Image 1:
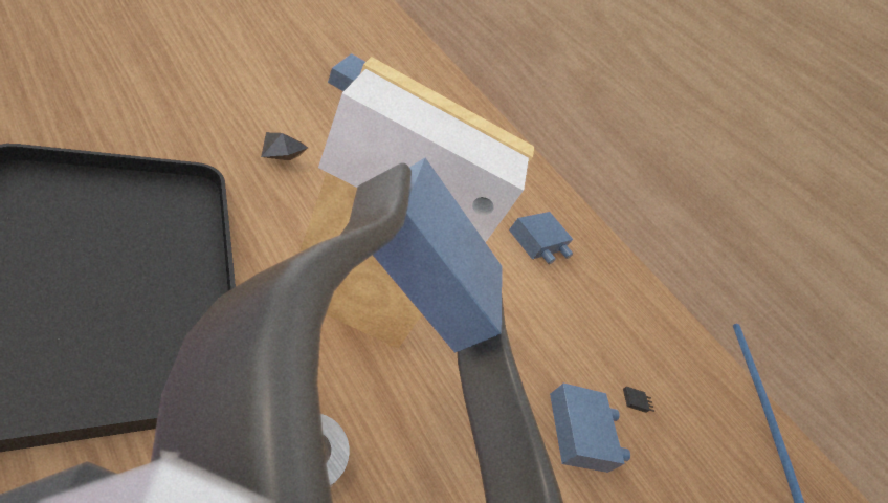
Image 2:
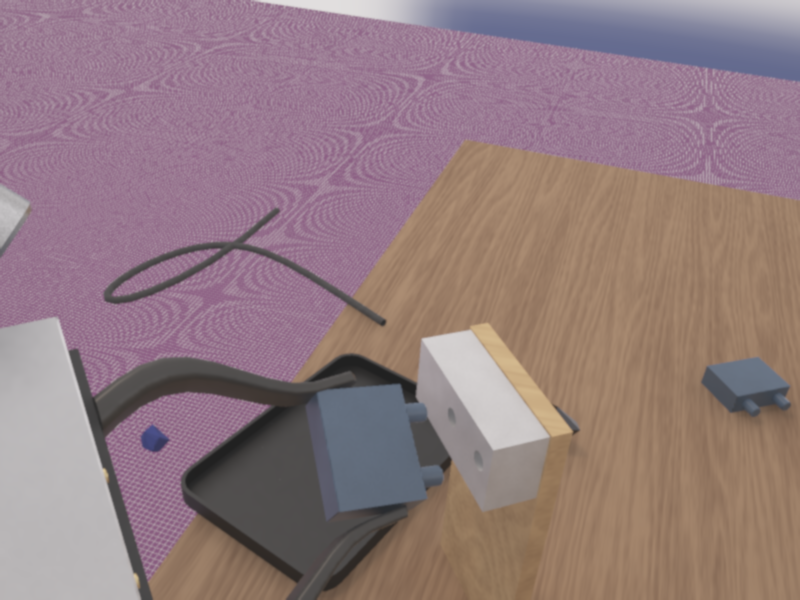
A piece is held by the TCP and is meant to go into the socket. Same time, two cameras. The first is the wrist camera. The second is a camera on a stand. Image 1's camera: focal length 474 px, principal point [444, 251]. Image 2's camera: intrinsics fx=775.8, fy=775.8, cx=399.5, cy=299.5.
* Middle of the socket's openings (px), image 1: [452, 190]
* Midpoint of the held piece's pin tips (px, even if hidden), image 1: [449, 209]
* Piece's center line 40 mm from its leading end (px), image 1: [435, 271]
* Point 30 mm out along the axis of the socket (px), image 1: [435, 236]
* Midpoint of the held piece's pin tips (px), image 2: [431, 443]
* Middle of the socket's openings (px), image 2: [464, 438]
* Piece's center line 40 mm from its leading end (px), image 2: [340, 453]
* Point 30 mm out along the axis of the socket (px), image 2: [398, 453]
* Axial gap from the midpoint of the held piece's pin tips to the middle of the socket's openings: 15.9 mm
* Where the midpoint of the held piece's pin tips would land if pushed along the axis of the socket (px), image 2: [466, 435]
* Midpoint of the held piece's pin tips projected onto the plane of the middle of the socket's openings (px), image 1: [457, 186]
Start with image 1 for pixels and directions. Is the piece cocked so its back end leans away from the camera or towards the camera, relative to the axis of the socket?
Towards
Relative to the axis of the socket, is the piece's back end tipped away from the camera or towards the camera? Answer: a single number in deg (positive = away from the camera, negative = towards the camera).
-9
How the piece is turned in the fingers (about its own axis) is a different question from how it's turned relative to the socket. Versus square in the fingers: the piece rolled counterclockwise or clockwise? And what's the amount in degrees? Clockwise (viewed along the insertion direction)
Counterclockwise, 4 deg
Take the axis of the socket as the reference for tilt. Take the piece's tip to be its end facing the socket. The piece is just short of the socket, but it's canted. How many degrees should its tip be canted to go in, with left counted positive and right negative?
-3°
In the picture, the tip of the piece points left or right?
left
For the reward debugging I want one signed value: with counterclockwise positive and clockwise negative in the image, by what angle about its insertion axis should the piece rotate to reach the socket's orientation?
29°
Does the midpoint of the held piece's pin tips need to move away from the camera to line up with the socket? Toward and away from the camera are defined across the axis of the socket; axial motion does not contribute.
Yes
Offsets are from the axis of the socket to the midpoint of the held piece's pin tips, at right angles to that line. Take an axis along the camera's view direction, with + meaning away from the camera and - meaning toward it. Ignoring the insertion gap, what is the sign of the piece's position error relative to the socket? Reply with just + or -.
-
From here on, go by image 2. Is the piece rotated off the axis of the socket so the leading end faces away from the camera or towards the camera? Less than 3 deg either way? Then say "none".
Away
